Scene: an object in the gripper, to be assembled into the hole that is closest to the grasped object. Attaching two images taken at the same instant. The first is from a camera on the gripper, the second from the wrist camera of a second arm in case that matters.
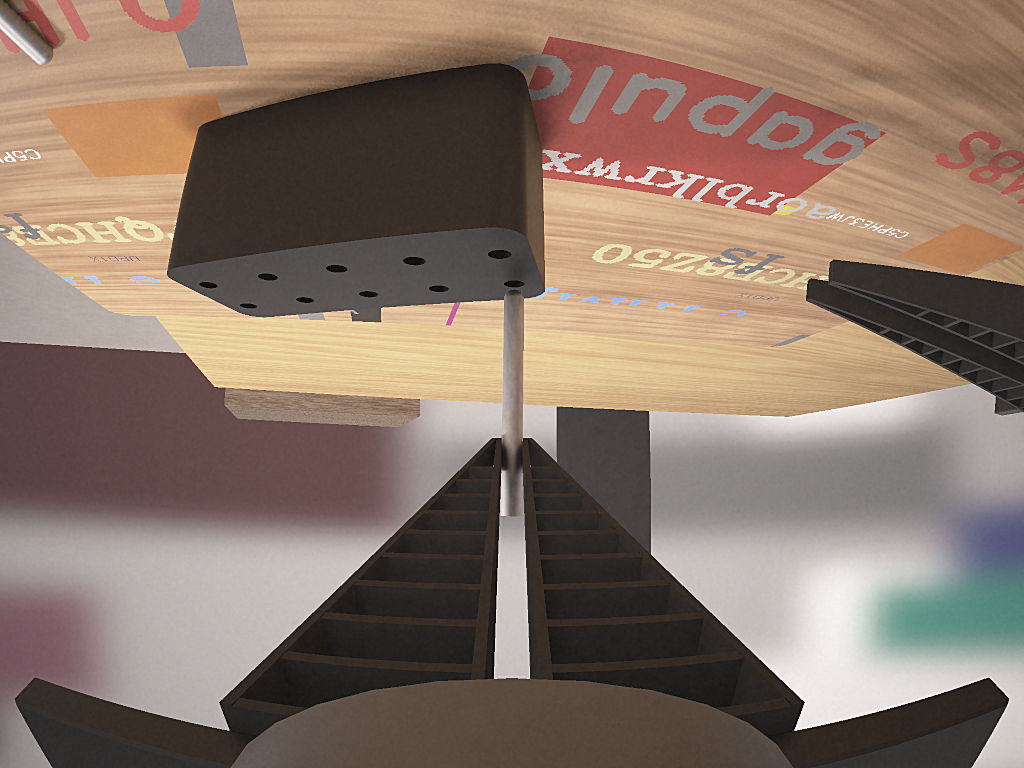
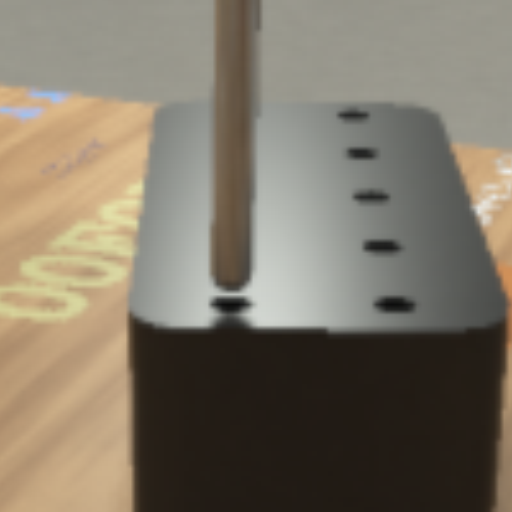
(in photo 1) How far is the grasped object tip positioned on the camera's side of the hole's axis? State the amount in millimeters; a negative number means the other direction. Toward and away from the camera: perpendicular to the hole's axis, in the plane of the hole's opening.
0.0

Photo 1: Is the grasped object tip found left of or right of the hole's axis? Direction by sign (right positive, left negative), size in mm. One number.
0.0

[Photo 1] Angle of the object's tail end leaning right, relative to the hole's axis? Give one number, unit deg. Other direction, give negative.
-1

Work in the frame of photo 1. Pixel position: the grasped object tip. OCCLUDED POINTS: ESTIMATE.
(514, 290)

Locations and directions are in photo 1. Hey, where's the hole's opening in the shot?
(514, 284)

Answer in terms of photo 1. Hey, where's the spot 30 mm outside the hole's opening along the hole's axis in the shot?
(514, 378)

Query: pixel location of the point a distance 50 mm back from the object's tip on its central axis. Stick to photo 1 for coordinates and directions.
(512, 451)

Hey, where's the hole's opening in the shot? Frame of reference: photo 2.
(230, 304)

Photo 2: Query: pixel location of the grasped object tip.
(231, 291)

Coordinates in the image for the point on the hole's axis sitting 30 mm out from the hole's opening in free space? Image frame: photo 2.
(231, 108)

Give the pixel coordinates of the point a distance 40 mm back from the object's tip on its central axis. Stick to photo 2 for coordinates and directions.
(237, 22)

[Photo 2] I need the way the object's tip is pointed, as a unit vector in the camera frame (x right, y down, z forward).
[-0.05, 0.90, 0.43]

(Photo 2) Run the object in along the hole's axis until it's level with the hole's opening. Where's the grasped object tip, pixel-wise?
(231, 304)

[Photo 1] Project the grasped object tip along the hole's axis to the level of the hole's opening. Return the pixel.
(514, 284)
